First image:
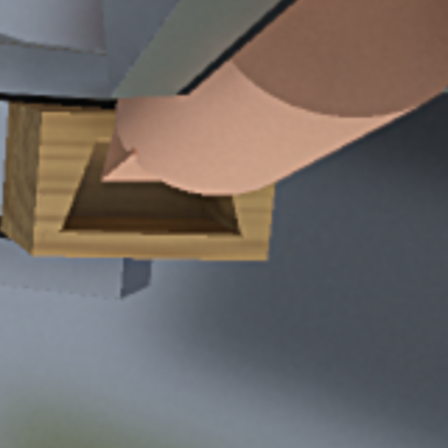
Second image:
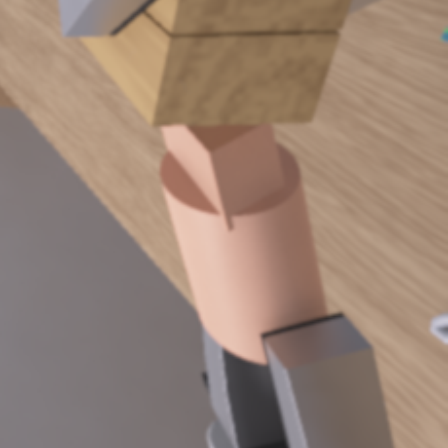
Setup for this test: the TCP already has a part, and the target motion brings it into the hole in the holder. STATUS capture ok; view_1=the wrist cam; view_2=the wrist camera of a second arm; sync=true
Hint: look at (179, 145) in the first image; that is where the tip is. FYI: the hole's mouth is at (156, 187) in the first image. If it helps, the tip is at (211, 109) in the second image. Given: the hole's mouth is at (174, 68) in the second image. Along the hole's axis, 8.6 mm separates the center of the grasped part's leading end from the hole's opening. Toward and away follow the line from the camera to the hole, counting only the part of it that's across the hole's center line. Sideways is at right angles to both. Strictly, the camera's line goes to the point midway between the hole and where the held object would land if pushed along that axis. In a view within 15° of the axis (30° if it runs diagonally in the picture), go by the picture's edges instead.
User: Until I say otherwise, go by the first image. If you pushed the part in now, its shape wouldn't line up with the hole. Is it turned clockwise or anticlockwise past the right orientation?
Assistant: It's turned anticlockwise past it.

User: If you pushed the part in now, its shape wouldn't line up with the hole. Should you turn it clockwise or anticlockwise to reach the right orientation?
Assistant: Turn it clockwise.

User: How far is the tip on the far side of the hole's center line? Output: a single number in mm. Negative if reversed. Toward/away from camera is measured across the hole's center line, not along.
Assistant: -2.7

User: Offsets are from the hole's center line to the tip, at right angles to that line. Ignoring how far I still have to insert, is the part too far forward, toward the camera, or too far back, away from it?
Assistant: It's too far forward.

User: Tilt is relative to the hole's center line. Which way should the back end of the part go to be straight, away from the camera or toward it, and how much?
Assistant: Away from the camera, 10 degrees.

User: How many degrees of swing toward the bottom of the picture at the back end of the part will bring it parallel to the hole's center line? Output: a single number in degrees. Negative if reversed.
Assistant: 20

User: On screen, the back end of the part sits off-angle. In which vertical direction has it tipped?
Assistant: Up
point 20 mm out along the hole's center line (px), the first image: (206, 207)
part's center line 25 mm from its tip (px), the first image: (243, 96)
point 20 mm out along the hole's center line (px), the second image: (154, 160)
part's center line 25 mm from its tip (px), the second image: (236, 212)
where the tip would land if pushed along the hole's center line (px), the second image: (221, 68)
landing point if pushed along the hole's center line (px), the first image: (158, 139)
